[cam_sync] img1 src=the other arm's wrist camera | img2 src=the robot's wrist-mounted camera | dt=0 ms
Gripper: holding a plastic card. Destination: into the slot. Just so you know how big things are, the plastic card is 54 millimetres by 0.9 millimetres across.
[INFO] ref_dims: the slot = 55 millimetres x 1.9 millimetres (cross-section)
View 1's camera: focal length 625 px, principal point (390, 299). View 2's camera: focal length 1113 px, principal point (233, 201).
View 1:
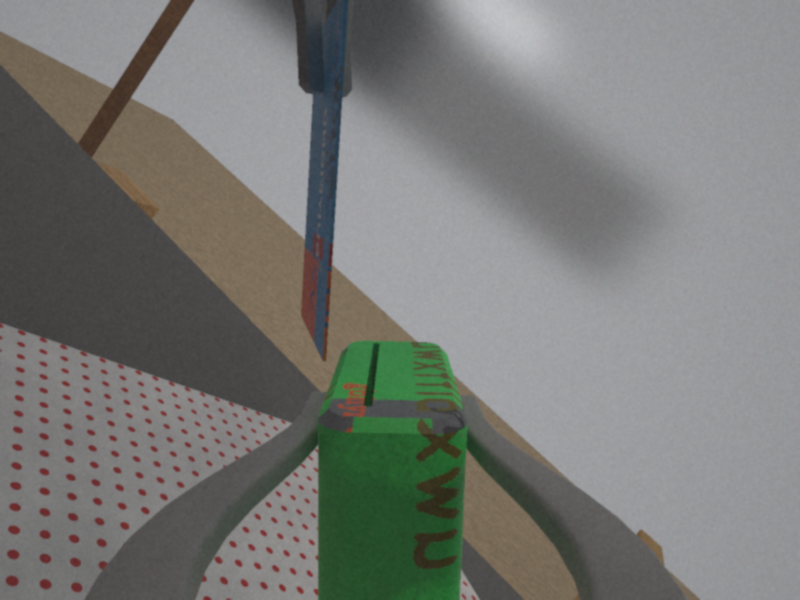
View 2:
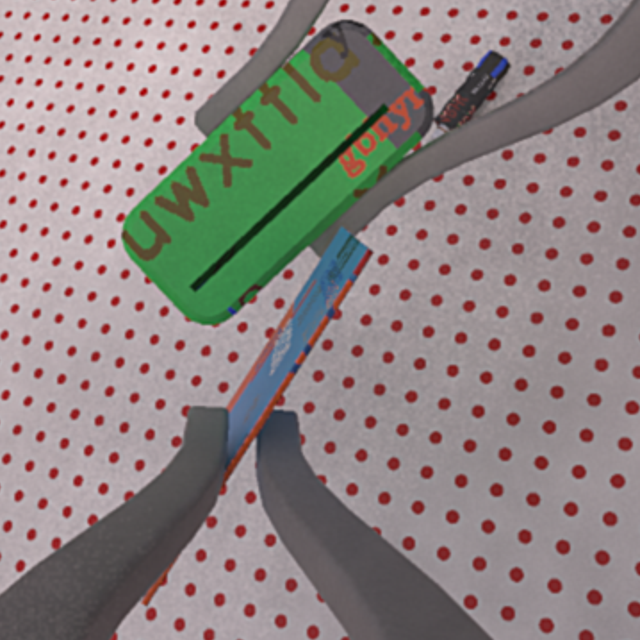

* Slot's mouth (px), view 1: (372, 369)
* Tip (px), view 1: (311, 335)
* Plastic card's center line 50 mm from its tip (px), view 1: (321, 156)
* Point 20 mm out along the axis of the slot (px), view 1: (374, 290)
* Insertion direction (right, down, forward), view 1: [-0.02, 0.99, 0.17]
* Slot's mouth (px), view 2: (289, 198)
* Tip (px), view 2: (272, 339)
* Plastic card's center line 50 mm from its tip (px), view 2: (264, 380)
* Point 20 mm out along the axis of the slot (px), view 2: (292, 203)
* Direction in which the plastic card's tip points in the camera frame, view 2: [0.06, -0.01, 1.00]
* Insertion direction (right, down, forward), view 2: [0.02, -0.05, 1.00]
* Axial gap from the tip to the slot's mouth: 3.1 mm
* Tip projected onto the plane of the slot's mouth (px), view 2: (271, 336)
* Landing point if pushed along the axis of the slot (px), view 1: (311, 346)

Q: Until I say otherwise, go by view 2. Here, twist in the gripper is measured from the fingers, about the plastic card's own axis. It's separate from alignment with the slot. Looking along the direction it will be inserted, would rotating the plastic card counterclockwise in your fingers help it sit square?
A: Yes

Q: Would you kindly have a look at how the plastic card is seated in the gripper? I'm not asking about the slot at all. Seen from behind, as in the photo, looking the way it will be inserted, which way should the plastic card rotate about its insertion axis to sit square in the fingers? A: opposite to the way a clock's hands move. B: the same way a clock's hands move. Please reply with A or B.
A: A

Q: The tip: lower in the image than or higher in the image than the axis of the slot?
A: Lower

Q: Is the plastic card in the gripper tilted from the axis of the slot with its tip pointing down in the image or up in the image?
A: Down

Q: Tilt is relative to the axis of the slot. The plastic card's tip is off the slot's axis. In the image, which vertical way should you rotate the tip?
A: Up

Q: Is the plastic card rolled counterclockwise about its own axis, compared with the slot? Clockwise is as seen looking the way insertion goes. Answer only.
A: Yes

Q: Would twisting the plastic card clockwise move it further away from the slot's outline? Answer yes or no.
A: No

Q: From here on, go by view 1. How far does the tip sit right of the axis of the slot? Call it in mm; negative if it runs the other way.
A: -16.4

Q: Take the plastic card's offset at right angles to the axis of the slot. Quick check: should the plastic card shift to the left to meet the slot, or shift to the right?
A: It should shift to the right.

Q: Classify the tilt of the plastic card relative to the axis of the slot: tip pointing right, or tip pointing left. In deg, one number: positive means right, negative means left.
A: -3
